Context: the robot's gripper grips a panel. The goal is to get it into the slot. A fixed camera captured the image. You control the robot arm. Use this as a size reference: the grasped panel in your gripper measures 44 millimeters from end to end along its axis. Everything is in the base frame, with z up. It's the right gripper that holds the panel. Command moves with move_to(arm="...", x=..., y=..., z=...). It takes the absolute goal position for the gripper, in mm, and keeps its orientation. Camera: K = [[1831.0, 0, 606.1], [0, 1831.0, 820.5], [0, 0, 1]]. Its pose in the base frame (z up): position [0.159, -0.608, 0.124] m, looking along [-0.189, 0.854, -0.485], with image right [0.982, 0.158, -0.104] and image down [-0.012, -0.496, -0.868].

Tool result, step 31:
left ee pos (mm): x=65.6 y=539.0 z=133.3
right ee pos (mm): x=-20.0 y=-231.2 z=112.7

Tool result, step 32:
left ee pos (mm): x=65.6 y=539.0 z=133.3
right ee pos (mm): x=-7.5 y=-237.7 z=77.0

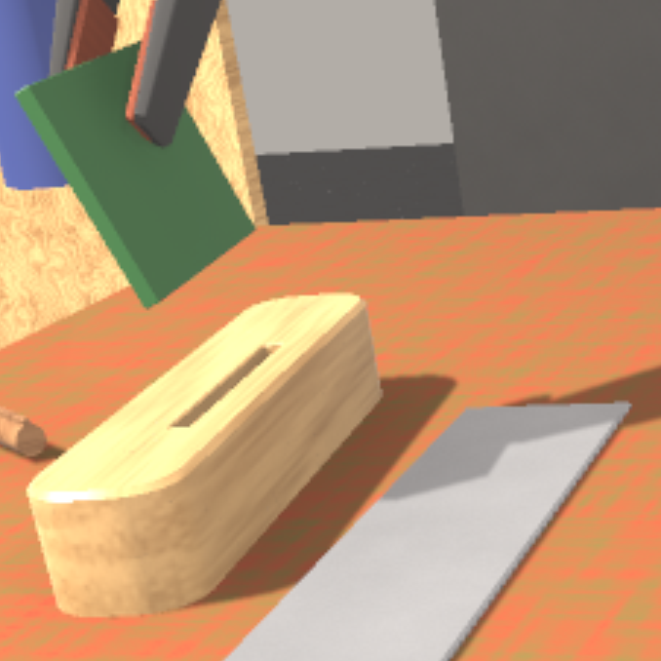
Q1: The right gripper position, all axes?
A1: x=-7.5 y=-237.7 z=77.0
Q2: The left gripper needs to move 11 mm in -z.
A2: move_to(arm="left", x=65.6, y=539.0, z=122.3)
